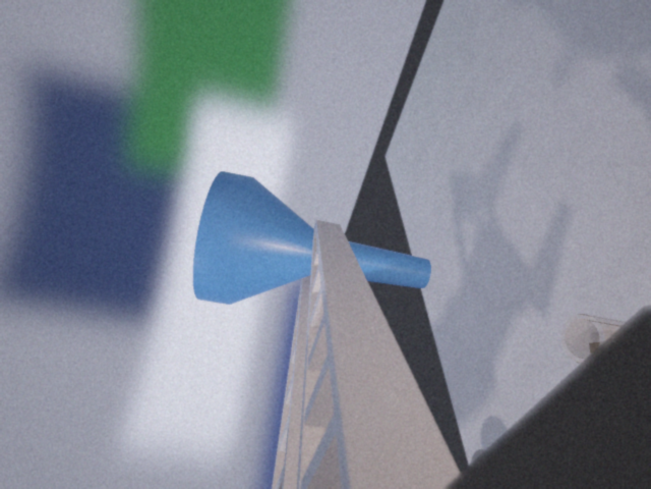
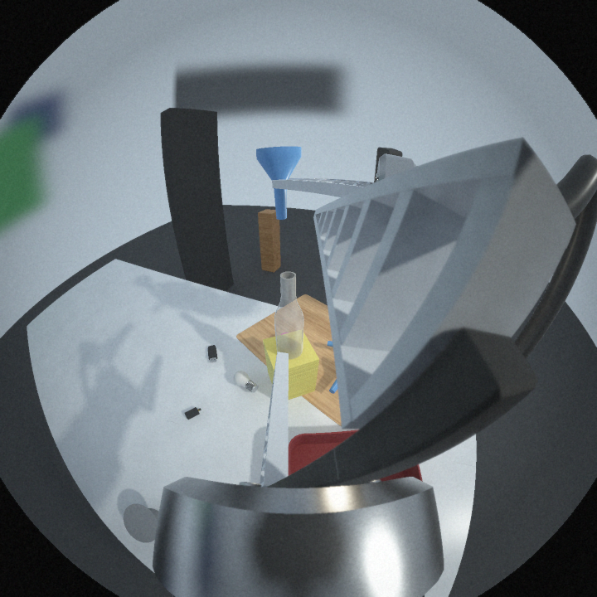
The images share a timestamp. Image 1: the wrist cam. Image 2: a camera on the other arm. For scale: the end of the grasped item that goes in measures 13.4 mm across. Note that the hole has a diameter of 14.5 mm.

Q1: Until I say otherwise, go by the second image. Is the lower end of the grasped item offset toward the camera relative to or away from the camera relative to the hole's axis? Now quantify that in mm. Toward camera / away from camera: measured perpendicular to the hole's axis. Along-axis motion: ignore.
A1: away, 12 mm
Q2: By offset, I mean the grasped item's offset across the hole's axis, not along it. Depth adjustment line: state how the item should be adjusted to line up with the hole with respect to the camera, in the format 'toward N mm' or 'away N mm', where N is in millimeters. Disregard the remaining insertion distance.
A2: toward 12 mm
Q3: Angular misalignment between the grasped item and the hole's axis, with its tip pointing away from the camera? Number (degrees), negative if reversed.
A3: 1
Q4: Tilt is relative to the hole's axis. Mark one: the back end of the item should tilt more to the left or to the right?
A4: right
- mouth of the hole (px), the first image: (581, 338)
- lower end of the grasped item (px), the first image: (424, 273)
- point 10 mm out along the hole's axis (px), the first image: (557, 334)
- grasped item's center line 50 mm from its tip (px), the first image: (286, 248)
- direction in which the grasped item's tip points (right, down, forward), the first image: [0.98, 0.18, 0.10]
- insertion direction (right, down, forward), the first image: [0.97, 0.18, 0.13]
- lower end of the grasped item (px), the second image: (281, 218)
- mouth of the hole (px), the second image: (288, 275)
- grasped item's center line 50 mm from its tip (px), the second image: (279, 171)
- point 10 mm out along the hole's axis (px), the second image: (288, 267)
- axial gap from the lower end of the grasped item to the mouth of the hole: 64 mm
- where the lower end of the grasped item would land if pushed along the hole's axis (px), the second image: (282, 270)
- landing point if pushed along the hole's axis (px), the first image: (580, 302)
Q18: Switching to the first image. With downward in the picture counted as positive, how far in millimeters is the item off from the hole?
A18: -13 mm
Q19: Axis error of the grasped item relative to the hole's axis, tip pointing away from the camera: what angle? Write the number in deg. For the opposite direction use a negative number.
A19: -2
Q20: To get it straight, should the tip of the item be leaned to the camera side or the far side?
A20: Lean it 2° to the far side.
